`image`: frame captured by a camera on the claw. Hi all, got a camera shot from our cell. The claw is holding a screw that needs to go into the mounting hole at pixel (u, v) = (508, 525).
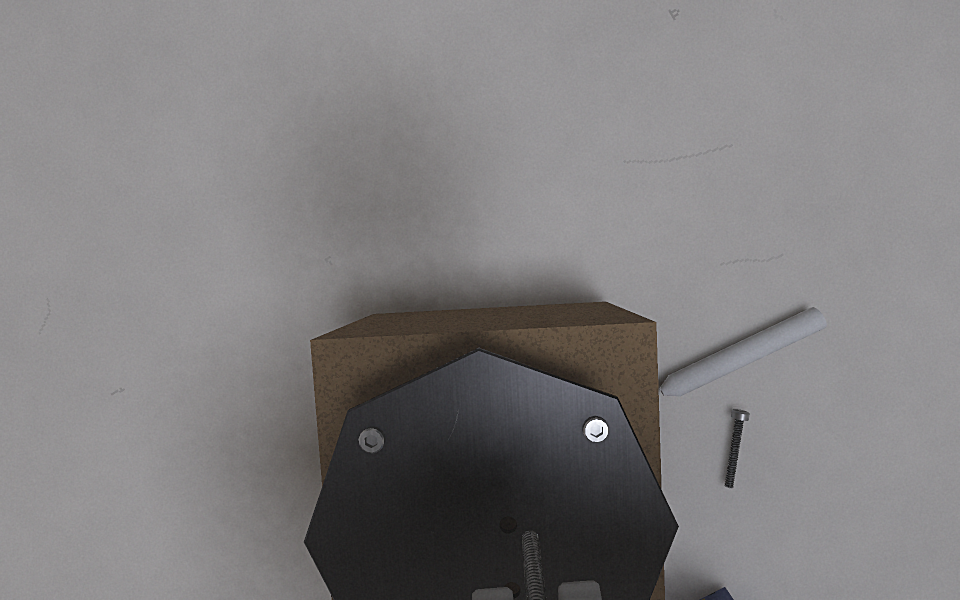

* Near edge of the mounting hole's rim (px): [507, 516]
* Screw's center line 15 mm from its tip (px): [535, 590]
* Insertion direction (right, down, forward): [0.02, -0.08, 1.00]
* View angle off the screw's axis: 28°
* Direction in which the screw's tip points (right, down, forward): [0.02, -0.08, 1.00]
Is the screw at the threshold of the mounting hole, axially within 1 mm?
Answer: No
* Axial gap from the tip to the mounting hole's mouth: 18.2 mm
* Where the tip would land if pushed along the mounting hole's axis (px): [526, 493]
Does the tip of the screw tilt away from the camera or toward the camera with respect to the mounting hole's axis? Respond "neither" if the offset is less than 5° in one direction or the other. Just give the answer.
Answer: neither
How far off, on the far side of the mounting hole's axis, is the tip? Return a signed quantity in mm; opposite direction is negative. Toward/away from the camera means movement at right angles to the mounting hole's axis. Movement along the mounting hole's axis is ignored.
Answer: -6.7
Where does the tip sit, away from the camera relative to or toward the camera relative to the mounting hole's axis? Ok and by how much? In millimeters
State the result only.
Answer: Toward, 6.7 mm
